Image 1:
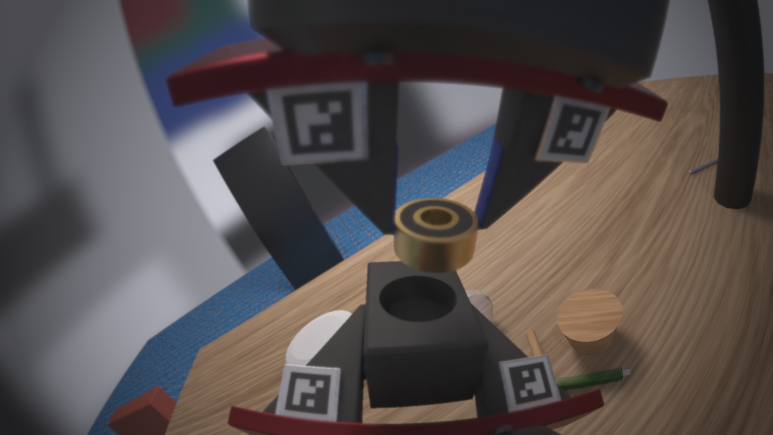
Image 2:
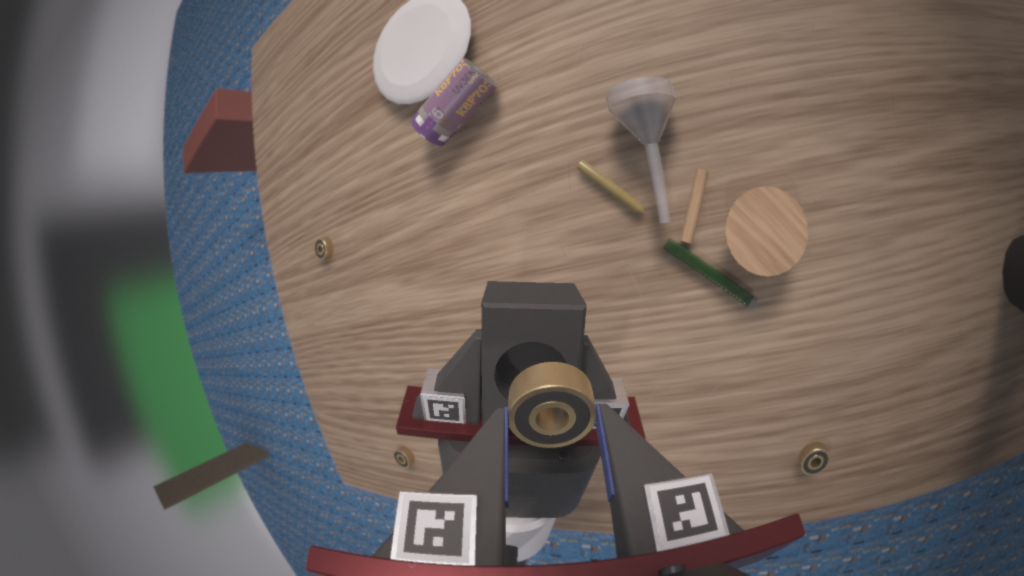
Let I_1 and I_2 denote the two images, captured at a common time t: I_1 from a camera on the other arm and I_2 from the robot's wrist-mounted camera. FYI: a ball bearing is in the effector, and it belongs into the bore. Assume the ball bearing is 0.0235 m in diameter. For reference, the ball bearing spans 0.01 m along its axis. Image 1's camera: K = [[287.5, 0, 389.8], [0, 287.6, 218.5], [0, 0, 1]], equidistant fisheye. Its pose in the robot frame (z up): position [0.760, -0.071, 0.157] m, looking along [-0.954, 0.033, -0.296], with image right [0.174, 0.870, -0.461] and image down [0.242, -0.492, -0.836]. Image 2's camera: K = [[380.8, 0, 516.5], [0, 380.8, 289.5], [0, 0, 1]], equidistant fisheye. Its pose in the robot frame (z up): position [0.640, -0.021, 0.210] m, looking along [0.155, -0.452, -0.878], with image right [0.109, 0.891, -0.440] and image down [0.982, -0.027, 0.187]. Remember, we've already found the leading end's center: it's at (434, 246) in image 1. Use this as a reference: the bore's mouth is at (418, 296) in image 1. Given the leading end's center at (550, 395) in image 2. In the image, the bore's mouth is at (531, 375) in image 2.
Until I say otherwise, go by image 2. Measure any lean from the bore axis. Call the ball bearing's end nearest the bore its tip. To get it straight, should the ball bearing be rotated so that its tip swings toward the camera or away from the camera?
Away from the camera
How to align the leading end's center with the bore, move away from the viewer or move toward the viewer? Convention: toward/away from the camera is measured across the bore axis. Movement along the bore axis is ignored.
Away
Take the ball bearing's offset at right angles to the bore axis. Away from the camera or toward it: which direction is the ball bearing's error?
Toward the camera.
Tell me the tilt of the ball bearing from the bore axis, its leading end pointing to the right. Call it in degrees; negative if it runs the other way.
2
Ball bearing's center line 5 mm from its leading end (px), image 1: (435, 231)
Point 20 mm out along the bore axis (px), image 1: (419, 237)
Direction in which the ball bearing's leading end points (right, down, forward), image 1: [0.03, 0.86, 0.51]
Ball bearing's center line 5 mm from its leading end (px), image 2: (551, 407)
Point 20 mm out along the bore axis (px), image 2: (534, 410)
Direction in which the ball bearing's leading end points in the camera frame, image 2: [0.02, -0.43, 0.90]
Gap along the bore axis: 15.9 mm
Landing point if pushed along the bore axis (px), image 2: (546, 369)
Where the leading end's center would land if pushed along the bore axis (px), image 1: (431, 291)
